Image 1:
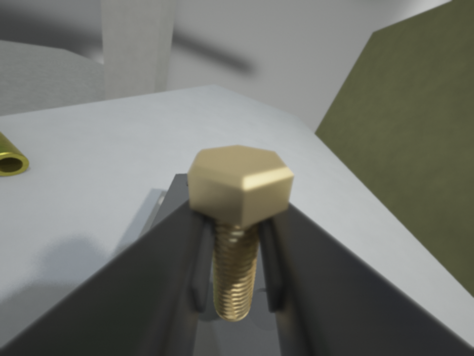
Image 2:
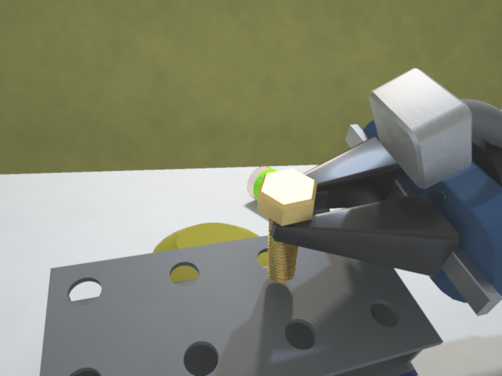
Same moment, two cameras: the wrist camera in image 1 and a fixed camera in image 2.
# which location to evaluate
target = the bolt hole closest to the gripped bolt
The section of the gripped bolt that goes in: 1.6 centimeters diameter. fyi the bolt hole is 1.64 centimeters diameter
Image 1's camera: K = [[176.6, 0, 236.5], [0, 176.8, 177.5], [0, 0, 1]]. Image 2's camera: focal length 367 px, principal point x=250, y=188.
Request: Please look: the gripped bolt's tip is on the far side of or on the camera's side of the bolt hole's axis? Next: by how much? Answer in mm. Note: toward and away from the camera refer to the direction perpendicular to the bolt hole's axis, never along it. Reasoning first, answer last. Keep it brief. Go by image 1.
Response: Image 1: leading end at x=232, y=301, bolt hole at x=265, y=307
Image 2: leading end at x=280, y=272, bolt hole at x=270, y=259
Let g be the gap along the axis, d the offset away from image 1's camera, and s the offset to the right in image 1
s ≈ -14.5 mm
In image 1 it looks -1.8 mm out along the axis: 0.37 g + 0.91 d + 0.18 s = -1.8
In image 2 it looks -5.4 mm out along the axis: 0.62 g - 0.31 d + 0.73 s = -5.4
Solving: g = 7.3 mm, d = -2.1 mm
Answer: camera's side, 2.1 mm

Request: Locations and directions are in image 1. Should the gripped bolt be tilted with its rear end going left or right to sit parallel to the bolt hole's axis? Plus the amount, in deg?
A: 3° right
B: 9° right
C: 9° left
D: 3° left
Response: D

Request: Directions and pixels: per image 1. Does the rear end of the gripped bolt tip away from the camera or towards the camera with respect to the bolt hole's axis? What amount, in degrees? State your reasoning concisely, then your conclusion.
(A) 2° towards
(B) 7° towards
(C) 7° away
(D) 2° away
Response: Leading end at x=232, y=301
50 mm back along its center line: x=237, y=201
If it were straight, that would be at x=226, y=214
The difference has a component of 15.4 px away from the camera
At about 2.44 px/mm, that's 15.4 / 2.44 = 6.3 mm
Its rear end leans asin(6.3 / 50) = 7° that way, so its leading end points towards the camera
Answer: C

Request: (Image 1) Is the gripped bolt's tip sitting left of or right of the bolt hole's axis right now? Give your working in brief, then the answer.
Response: Leading end at x=232, y=301, bolt hole at x=265, y=307
Gap along the axis ≈ 7.4 mm
Pushed straight in, it lands at x=233, y=309
Its miss has a component of 32.8 px left
Scale that way ≈ 2.27 px/mm
Offset = 32.8 / 2.27 = 14.4 mm
Answer: left
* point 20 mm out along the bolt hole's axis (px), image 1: x=269, y=284
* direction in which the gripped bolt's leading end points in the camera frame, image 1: [-0.04, 0.90, 0.43]
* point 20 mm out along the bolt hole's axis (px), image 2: x=276, y=237
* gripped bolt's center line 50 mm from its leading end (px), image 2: x=286, y=207
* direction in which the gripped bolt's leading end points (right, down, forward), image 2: [0.00, 0.76, 0.65]
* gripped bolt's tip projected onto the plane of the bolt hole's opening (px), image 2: x=278, y=279

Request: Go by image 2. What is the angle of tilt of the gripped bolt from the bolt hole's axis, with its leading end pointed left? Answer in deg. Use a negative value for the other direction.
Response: -8
